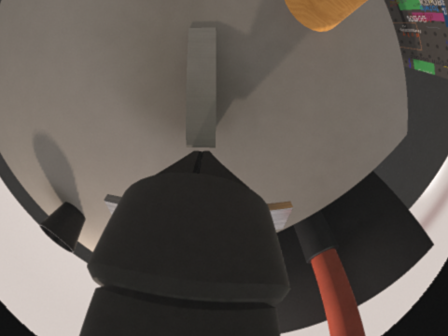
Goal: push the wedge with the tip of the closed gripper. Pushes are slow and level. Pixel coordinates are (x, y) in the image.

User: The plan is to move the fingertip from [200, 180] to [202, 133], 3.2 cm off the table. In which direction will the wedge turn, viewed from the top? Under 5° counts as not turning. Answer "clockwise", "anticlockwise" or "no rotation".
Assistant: no rotation
